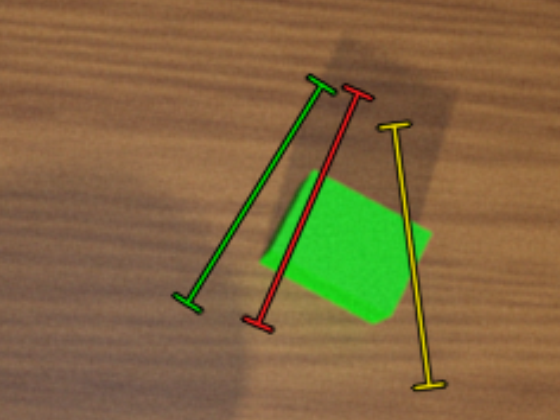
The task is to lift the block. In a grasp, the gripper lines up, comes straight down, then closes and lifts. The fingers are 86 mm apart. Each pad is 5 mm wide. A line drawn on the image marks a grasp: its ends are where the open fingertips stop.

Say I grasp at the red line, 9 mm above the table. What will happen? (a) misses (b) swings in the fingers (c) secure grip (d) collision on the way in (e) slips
c
